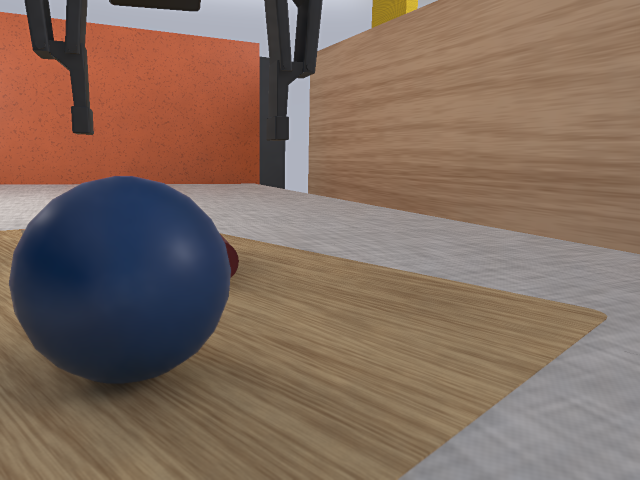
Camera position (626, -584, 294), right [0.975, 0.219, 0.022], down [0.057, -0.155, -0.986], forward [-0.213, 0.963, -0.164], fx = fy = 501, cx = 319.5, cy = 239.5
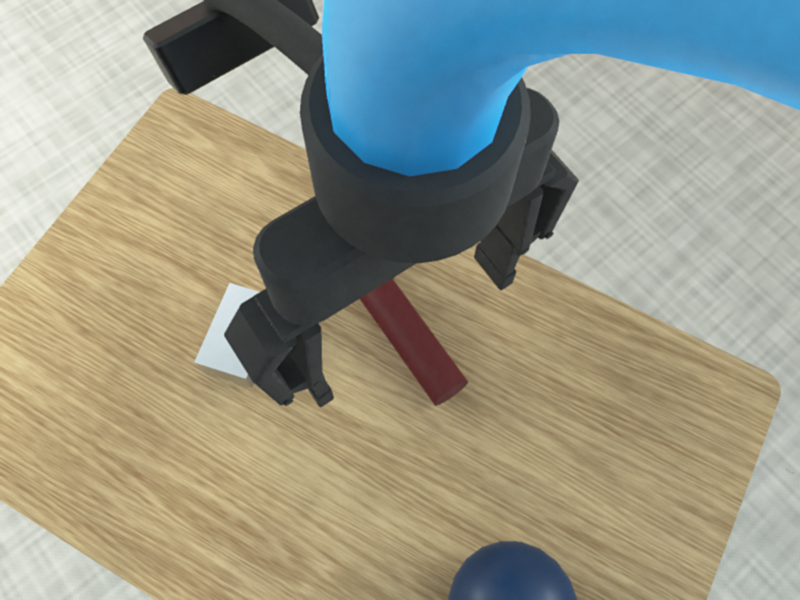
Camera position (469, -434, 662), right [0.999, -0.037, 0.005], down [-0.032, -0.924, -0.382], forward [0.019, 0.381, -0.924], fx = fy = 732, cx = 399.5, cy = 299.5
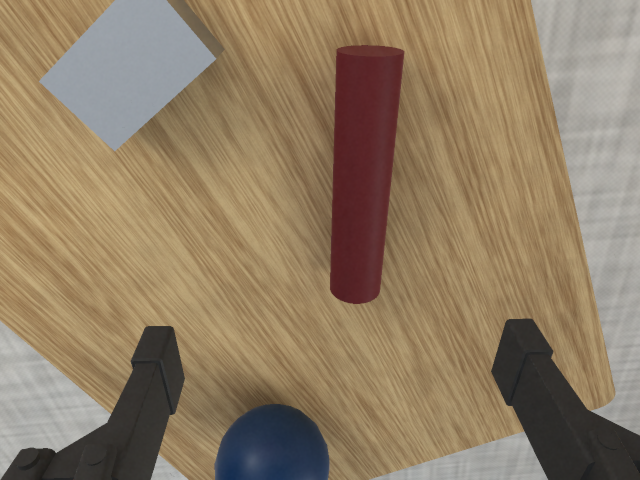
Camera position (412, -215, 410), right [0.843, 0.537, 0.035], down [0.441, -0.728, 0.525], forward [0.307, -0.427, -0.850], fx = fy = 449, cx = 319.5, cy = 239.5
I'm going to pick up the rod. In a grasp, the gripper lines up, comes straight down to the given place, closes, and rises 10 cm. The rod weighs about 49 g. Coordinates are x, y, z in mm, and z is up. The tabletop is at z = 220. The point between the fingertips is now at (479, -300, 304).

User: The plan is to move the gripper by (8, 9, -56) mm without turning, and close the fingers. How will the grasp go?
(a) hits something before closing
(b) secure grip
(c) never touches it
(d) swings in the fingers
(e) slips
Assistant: c

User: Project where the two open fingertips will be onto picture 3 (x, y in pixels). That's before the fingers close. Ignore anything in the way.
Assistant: (237, 250) and (477, 246)

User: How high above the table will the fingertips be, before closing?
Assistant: 28 mm

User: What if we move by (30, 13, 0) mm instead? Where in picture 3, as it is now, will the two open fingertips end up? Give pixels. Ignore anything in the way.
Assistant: (280, 362) and (588, 355)

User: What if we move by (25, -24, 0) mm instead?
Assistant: (217, 418) and (500, 411)

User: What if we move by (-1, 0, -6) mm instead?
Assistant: (181, 339) and (489, 333)

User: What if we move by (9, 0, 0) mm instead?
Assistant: (205, 363) and (516, 356)

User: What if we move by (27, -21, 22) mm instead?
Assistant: (215, 477) and (535, 467)
